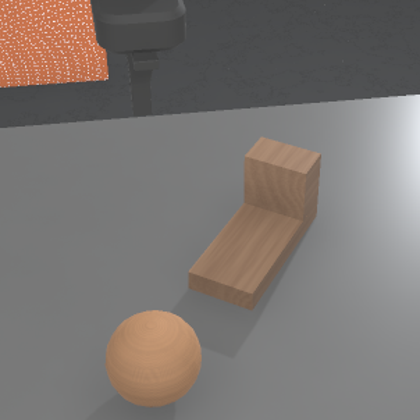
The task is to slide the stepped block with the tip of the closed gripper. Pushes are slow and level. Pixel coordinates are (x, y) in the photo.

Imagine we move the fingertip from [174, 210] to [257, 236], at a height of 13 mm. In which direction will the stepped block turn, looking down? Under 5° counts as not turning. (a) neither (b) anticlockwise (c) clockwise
b
